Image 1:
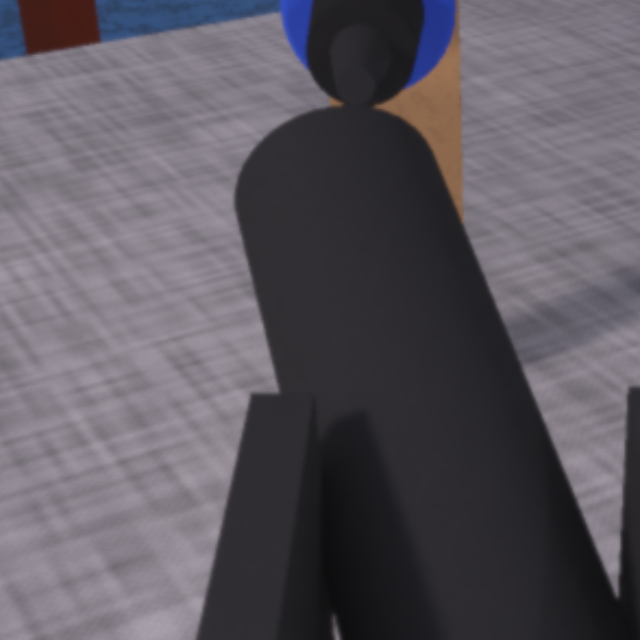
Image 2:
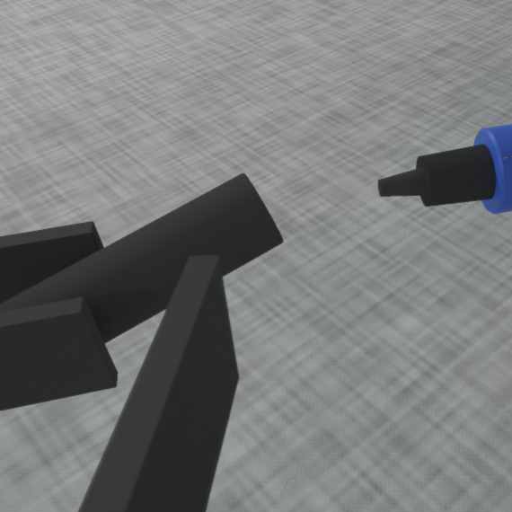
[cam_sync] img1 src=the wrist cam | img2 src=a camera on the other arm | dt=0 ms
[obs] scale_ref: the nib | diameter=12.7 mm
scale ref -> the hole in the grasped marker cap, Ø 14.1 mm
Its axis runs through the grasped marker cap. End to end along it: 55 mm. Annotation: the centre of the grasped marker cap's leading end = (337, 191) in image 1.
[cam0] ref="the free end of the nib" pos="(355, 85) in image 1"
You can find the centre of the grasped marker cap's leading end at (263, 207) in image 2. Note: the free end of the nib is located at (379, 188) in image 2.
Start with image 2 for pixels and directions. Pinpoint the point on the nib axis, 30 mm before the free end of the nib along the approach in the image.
(243, 209)

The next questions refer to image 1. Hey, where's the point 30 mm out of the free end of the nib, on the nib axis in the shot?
(333, 207)

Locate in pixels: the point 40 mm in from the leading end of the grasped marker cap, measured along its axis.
(456, 556)

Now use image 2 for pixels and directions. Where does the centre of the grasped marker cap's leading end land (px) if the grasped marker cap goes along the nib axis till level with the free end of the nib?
(379, 189)

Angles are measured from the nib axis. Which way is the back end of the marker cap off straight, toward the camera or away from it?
Toward the camera, by 3°.

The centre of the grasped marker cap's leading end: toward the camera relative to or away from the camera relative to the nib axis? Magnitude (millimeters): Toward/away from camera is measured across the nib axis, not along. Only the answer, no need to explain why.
0 mm

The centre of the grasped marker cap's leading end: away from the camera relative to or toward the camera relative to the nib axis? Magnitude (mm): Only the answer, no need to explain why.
0 mm

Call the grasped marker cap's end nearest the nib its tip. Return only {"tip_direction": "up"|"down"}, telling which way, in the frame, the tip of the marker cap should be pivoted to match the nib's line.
{"tip_direction": "down"}

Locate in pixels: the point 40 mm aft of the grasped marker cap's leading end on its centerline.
(92, 302)

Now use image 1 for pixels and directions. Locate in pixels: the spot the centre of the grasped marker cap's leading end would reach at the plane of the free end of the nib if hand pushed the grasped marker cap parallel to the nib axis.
(355, 89)

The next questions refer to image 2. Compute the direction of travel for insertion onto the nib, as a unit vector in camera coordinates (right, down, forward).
[0.97, -0.17, 0.17]

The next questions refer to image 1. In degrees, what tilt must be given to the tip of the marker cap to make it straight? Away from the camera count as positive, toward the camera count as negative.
+11°

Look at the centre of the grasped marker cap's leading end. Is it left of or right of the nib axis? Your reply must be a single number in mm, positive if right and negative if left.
0
